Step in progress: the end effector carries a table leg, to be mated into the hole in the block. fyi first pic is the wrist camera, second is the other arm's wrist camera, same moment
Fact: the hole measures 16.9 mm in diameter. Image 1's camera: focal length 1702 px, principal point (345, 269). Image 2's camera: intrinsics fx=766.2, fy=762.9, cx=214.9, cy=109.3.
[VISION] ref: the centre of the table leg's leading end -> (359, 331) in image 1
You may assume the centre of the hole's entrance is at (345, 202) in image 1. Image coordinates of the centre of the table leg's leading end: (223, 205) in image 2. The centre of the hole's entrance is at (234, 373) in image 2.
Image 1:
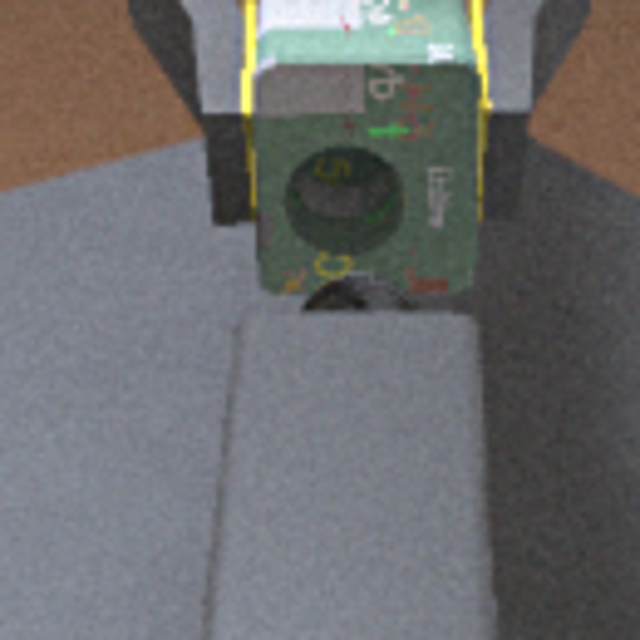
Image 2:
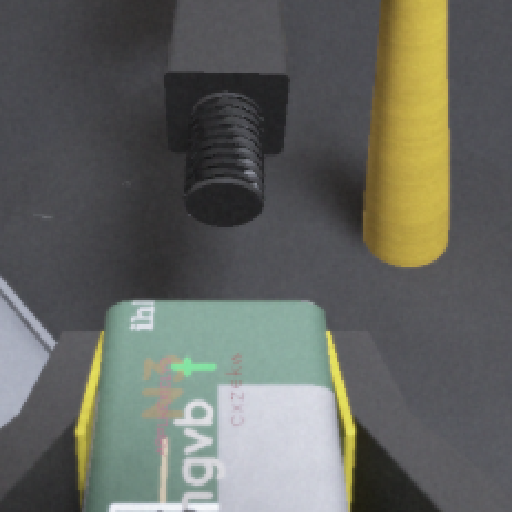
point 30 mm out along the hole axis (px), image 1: (347, 303)
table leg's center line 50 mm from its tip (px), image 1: (353, 555)
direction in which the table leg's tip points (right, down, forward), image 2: [-0.03, 0.73, -0.69]
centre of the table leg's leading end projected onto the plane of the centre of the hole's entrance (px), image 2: (225, 376)
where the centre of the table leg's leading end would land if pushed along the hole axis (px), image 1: (355, 208)

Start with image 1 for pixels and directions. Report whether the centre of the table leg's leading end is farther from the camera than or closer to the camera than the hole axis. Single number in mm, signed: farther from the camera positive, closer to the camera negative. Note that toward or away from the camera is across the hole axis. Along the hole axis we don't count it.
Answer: +1

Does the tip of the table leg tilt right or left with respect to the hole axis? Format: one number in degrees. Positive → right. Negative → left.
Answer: +1.6

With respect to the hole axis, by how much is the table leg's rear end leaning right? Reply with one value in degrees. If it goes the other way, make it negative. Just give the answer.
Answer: -1.6

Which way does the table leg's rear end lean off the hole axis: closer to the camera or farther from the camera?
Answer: closer

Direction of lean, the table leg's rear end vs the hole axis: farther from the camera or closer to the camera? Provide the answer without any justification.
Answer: closer

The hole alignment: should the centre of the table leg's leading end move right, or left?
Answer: left

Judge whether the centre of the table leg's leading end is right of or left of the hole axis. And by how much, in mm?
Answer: right, 1 mm
